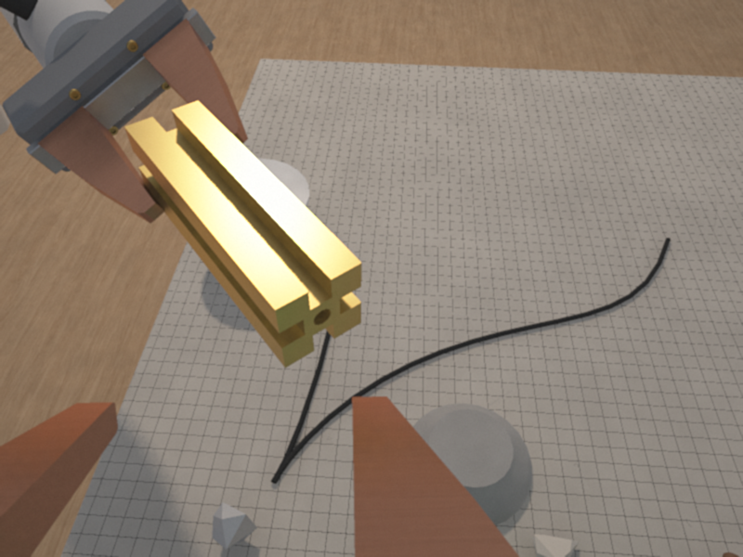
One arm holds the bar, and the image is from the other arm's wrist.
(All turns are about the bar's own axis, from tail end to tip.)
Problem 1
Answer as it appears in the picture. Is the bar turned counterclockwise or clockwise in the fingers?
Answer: clockwise
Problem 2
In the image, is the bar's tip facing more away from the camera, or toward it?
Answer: toward
